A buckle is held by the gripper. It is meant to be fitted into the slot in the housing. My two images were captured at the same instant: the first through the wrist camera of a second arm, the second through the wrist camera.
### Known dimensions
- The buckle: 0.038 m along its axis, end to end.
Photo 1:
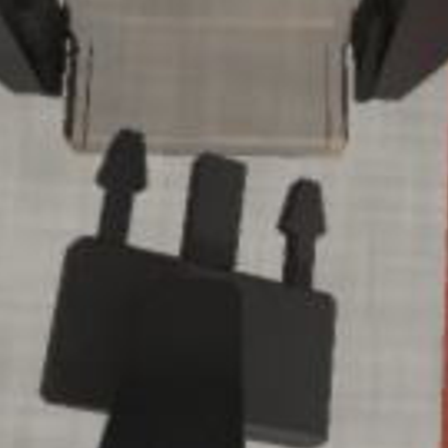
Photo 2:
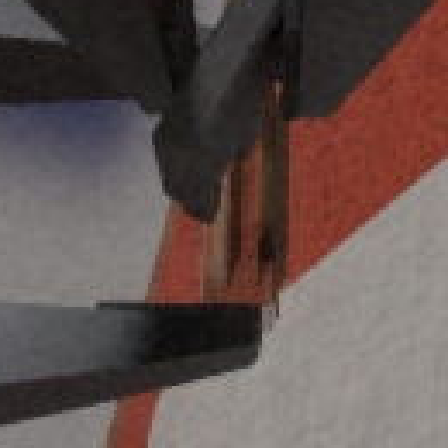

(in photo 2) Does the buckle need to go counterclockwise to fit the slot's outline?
Yes
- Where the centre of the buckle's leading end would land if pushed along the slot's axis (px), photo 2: [241, 148]
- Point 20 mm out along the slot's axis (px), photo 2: [278, 102]
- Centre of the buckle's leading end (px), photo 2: [243, 140]
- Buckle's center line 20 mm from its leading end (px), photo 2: [240, 88]
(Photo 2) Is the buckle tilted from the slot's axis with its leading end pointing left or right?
Right
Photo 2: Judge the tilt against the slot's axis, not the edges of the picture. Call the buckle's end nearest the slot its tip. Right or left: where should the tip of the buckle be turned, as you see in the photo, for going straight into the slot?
left
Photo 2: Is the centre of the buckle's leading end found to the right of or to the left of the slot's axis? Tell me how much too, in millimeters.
4 mm left
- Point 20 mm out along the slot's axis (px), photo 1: [203, 281]
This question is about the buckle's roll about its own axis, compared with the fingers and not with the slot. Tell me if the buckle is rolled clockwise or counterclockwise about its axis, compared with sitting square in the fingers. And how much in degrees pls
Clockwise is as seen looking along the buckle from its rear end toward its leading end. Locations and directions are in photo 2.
25° clockwise
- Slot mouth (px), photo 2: [259, 160]
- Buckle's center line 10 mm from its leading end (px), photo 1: [211, 224]
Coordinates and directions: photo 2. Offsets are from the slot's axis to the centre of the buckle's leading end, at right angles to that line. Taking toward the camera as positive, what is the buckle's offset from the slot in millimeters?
-1 mm
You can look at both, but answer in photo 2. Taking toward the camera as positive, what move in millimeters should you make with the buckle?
1 mm
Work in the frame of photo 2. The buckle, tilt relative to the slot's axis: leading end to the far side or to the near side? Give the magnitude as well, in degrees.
7° to the far side
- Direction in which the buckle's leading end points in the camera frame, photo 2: [-0.04, 0.43, 0.90]
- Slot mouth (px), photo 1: [206, 147]
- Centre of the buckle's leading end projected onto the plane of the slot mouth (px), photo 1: [220, 142]
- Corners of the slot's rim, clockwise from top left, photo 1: [81, 141], [330, 145], [327, 153], [86, 150]
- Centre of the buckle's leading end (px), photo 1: [219, 160]
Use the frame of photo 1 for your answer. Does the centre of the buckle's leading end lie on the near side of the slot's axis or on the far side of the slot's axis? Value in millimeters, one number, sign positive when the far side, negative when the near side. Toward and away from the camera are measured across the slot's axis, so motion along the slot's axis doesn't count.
-3
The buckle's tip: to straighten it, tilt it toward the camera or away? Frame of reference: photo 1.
Toward, by 9°.
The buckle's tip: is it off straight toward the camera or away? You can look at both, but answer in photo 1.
Away, by 9°.
